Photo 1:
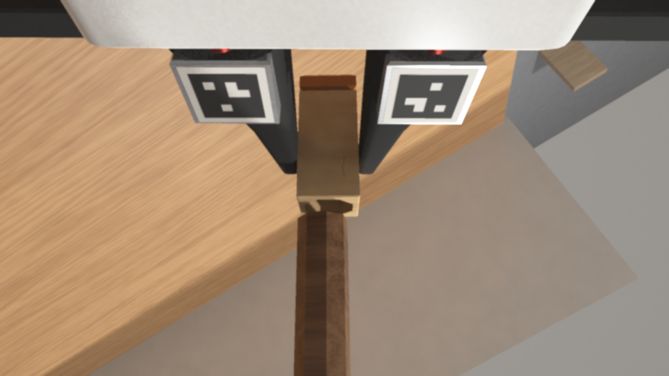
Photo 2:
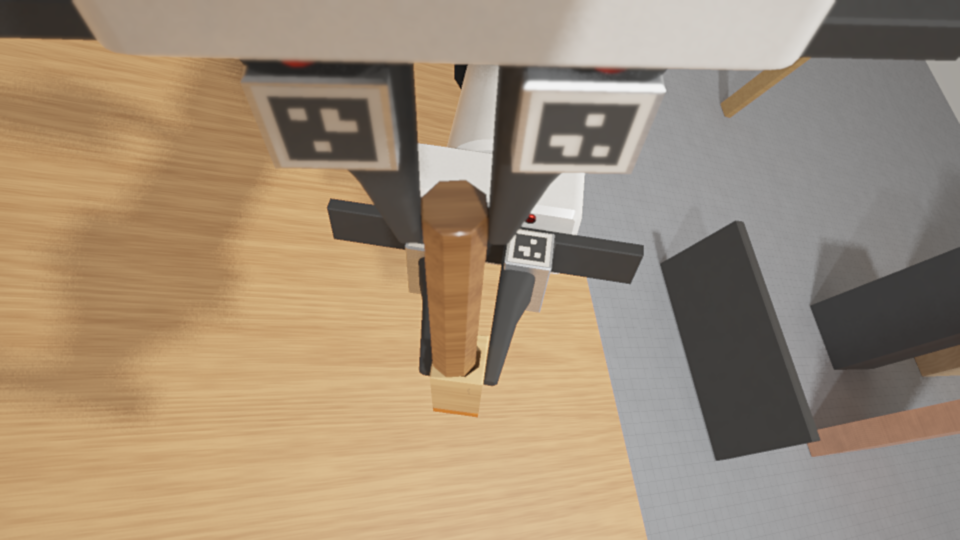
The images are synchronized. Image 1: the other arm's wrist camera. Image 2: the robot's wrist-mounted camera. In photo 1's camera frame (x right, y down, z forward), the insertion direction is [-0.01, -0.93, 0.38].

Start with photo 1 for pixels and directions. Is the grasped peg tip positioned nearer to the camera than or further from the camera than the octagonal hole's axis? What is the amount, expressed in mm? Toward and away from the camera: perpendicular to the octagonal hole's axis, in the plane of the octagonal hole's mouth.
further, 1.7 mm
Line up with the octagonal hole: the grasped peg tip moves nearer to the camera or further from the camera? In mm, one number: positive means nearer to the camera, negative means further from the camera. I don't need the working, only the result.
+1.7
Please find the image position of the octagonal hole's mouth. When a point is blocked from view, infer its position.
(328, 207)
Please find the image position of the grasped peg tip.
(322, 218)
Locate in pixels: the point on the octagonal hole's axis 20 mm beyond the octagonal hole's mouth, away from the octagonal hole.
(329, 277)
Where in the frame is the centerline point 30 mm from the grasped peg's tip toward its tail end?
(322, 327)
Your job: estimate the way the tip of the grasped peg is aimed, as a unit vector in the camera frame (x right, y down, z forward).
[-0.01, -0.93, 0.38]
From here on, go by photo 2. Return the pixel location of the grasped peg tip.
(453, 357)
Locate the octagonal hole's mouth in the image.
(459, 356)
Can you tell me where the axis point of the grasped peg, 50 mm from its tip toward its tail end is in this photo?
(454, 287)
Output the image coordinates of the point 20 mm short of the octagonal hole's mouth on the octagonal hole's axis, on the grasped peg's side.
(460, 332)
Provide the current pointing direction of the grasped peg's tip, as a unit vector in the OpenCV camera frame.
[-0.04, 0.48, 0.88]
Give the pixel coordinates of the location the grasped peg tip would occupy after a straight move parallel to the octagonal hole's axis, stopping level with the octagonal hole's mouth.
(453, 360)
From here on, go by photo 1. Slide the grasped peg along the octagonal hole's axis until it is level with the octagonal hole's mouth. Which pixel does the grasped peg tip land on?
(322, 209)
